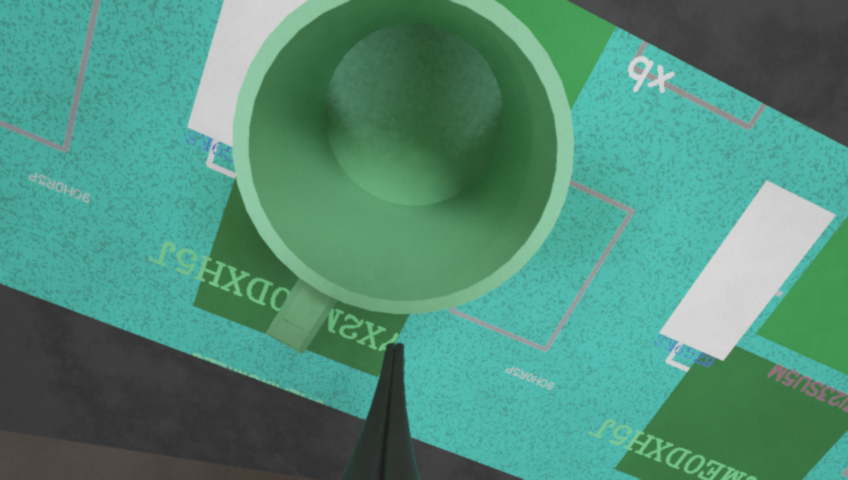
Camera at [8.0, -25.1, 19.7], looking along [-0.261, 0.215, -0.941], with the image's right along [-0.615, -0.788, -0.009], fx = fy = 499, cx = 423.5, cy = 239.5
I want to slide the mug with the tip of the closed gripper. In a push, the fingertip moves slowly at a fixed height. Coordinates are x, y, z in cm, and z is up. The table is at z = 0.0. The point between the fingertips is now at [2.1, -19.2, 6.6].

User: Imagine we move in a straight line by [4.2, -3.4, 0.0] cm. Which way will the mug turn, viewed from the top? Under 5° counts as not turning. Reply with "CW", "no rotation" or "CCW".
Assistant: no rotation

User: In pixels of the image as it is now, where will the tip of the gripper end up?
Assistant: [394, 174]

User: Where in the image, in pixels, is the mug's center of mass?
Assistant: [400, 148]

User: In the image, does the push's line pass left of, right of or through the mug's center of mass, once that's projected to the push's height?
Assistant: Through it

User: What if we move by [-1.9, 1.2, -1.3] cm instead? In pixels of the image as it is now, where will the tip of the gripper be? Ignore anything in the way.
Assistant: [405, 385]

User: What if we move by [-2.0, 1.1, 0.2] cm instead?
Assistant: [410, 415]

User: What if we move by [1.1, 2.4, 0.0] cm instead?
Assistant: [312, 366]

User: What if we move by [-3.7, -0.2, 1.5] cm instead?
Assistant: [478, 459]

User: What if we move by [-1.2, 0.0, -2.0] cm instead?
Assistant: [421, 342]

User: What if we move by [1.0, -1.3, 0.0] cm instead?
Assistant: [410, 302]

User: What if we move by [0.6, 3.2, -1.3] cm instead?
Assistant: [315, 365]
